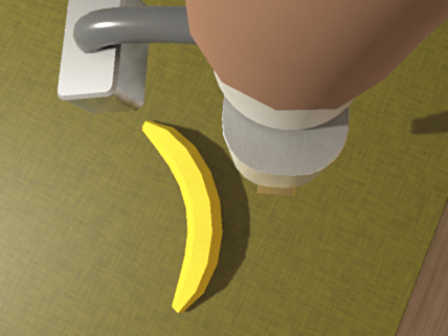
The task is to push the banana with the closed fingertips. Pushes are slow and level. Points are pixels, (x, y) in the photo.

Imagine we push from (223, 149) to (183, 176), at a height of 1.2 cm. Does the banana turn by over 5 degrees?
Yes

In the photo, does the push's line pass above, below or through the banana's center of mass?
Above it

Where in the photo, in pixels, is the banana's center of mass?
(192, 206)

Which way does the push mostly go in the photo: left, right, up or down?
left
